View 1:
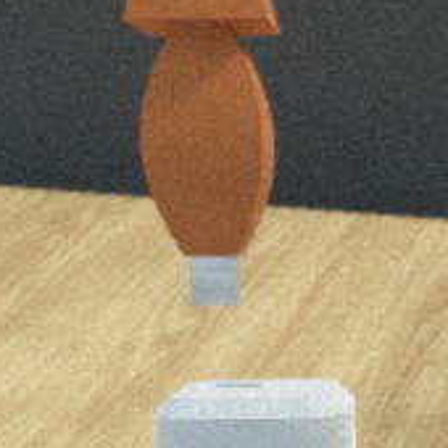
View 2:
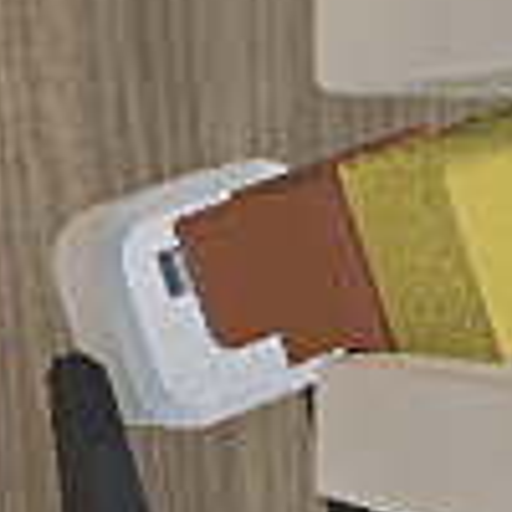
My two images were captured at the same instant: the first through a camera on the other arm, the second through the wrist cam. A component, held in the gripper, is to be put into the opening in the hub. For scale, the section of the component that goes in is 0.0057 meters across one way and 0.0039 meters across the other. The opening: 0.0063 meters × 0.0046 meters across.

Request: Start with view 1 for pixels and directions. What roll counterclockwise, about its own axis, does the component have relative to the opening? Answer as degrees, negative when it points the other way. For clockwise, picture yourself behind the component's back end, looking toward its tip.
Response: 0
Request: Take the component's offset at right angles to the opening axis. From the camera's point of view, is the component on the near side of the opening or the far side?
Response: The far side.
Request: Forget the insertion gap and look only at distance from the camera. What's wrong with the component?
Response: Too far from the camera.
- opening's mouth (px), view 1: (237, 385)
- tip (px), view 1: (216, 304)
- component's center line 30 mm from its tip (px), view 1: (206, 59)
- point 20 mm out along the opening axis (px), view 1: (231, 227)
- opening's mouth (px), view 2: (192, 265)
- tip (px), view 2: (204, 263)
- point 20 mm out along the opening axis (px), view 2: (269, 256)
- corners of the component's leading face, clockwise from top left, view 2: (169, 253), (225, 233), (239, 273), (183, 294)
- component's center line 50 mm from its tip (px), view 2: (450, 232)
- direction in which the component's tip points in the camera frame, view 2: [-0.40, 0.06, 0.92]
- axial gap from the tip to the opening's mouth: 10.3 mm
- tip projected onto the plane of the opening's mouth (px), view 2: (167, 268)
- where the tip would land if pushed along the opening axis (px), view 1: (219, 385)
